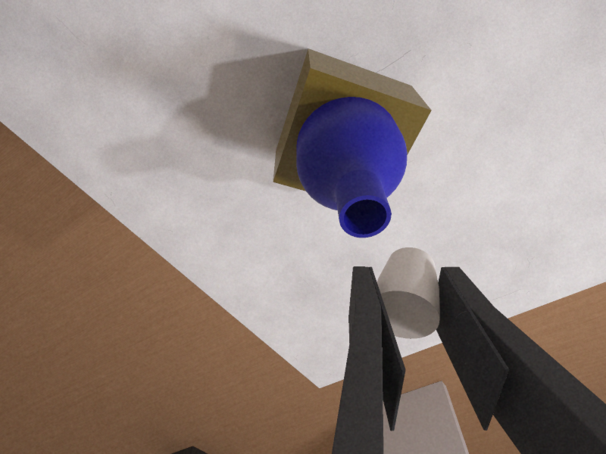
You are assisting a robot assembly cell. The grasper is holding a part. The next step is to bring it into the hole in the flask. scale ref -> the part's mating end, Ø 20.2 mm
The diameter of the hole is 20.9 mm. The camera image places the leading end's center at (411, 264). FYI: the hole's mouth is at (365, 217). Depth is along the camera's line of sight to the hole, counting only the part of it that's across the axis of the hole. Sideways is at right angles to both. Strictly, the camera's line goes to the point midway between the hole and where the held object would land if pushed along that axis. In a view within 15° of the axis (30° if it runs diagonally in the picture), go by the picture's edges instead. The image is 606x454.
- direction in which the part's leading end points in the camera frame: [0.32, -0.58, 0.75]
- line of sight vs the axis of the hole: 37 degrees
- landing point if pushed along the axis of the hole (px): (384, 190)
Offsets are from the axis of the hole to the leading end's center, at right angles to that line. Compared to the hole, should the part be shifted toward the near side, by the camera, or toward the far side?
Toward the far side, 12 mm.
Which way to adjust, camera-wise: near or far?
Far.
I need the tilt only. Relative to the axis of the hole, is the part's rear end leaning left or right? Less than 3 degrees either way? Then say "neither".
left
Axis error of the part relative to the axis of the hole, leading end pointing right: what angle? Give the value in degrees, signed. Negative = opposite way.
19
